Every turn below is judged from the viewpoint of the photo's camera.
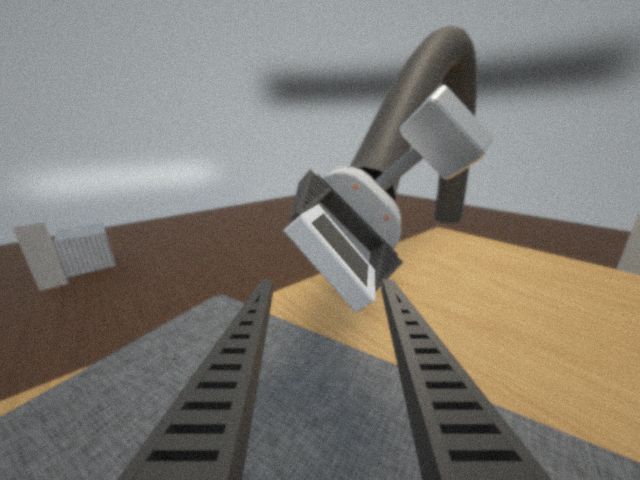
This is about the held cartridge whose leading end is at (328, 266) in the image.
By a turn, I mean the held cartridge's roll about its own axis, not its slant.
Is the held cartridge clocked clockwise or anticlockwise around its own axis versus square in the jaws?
clockwise
